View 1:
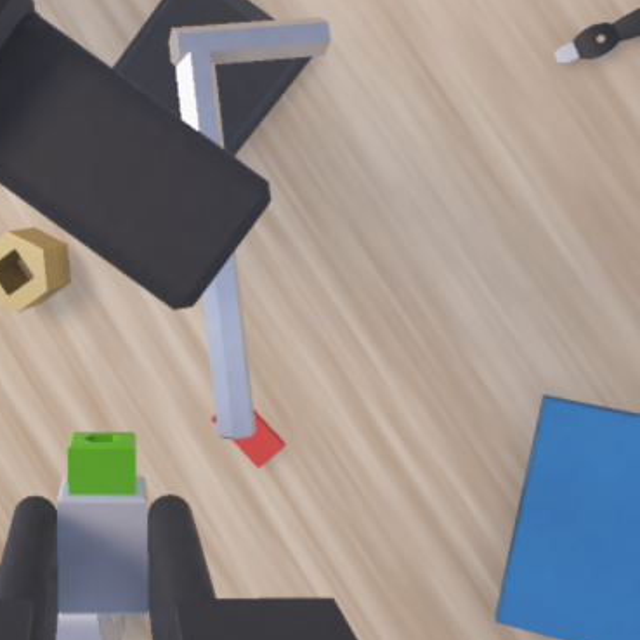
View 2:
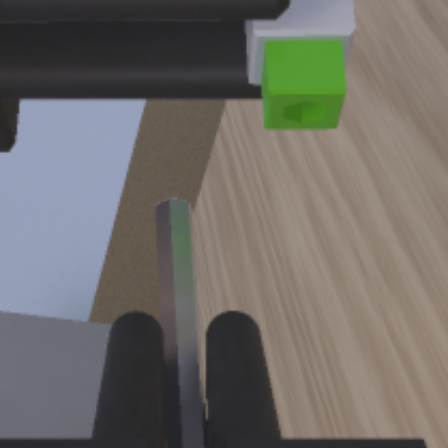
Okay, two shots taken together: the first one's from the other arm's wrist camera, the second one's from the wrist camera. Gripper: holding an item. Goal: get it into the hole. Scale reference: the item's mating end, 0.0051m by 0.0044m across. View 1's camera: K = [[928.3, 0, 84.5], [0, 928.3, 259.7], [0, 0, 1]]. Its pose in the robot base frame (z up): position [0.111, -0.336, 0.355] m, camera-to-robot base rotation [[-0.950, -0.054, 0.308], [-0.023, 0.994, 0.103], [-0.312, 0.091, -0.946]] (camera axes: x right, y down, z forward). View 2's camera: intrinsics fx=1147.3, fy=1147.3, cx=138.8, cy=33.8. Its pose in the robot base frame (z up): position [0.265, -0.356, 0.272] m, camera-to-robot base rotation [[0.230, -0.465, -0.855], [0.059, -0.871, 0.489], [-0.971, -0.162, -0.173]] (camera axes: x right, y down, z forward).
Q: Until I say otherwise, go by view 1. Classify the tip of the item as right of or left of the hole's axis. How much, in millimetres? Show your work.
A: Tip at (237, 435), hole at (102, 438)
Gap along the axis ≈ 4.2 mm
Pushed straight in, it lands at (237, 467)
Its miss has a component of 134.4 px right
Scale that way ≈ 7.3 px/mm
Offset = 134.4 / 7.3 = 18.4 mm
Answer: right, 18.4 mm
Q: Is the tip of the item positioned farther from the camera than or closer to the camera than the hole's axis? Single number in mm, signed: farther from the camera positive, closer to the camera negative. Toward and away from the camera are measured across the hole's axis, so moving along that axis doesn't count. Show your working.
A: View 1: tip at (237, 435), hole at (102, 438)
View 2: tip at (173, 205), hole at (304, 112)
Let g be the gap along the axis, d the offset away from view 1's camera, and s the offset to the right in view 1
s ≈ 18.4 mm
In view 1 it looks 0.2 mm out along the axis: 0.97 g + 0.23 d - 0.02 s = 0.2
In view 2 it looks -17.7 mm across the axis (right is positive): 0.99 d - 0.16 s = -17.7
Solving: g = 4.1 mm, d = -14.9 mm
Answer: -14.9
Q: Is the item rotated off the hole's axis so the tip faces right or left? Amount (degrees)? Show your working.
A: Tip at (237, 435)
50 mm back along its center line: (193, 48)
If it were straight, that would be at (236, 42)
The difference has a component of 41.9 px left
At about 7.93 px/mm, that's 41.9 / 7.93 = 5.3 mm
Its rear end leans asin(5.3 / 50) = 6° that way, so its tip points right
Answer: right, 6°
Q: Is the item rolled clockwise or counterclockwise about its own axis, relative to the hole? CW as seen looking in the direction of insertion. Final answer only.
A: counterclockwise
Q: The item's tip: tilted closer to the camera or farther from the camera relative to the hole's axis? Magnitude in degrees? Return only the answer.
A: closer, 2°
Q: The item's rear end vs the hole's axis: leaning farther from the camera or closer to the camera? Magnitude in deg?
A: farther, 2°
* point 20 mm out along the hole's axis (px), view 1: (101, 302)
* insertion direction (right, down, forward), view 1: [0.01, 1.00, 0.05]
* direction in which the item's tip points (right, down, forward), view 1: [0.11, 0.99, 0.00]
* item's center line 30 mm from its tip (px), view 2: (186, 437)
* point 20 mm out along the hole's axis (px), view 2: (316, 275)
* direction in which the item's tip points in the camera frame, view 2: [-0.03, -0.79, 0.61]
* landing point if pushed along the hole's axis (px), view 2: (173, 176)
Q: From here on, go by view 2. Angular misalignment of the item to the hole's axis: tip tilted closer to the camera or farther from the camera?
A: farther
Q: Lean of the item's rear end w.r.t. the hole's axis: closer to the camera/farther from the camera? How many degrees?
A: closer, 6°
